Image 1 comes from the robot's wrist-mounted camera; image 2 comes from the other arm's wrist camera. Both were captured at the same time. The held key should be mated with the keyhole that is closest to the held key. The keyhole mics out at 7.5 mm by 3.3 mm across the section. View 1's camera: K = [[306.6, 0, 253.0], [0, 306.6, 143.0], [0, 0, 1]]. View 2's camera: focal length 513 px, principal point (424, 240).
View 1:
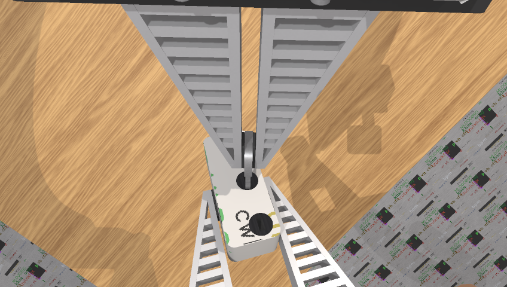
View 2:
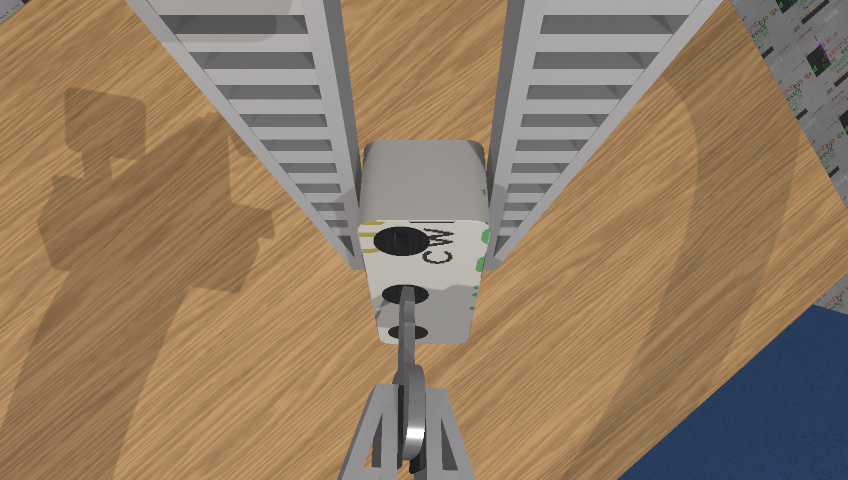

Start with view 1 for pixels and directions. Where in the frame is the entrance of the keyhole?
(247, 180)
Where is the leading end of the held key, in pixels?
(247, 186)
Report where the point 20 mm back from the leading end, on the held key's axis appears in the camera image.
(248, 167)
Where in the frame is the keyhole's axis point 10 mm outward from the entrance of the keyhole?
(247, 171)
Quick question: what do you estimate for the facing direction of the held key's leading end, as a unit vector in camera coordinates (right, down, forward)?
[-0.02, 0.62, 0.78]
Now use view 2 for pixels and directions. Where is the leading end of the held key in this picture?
(407, 288)
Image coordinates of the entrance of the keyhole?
(405, 294)
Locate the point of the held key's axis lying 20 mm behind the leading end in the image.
(406, 360)
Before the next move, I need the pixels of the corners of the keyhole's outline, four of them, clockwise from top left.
(398, 288), (410, 288), (411, 300), (400, 300)
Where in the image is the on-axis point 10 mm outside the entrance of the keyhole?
(404, 328)
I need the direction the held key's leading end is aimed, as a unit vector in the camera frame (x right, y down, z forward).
[0.00, -0.85, 0.53]
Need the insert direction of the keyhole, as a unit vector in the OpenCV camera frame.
[0.00, -0.85, 0.53]
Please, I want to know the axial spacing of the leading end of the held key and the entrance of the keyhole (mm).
0
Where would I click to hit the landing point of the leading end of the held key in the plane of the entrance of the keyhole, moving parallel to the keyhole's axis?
(407, 287)
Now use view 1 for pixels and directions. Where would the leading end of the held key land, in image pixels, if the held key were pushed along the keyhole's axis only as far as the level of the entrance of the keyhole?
(247, 187)
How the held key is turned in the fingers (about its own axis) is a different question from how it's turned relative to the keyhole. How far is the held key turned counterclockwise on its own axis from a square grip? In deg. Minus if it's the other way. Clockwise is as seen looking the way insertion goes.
0.0
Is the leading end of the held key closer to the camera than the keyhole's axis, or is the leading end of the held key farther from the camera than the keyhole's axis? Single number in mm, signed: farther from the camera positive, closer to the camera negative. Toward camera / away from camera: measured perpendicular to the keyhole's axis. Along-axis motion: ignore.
-4
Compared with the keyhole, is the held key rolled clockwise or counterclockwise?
clockwise
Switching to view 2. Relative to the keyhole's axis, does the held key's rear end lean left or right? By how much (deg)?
0.0°
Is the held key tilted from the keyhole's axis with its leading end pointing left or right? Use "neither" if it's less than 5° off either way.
neither
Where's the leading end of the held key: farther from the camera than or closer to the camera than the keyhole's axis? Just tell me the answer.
closer
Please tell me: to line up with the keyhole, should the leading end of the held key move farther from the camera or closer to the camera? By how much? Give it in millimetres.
4 mm farther
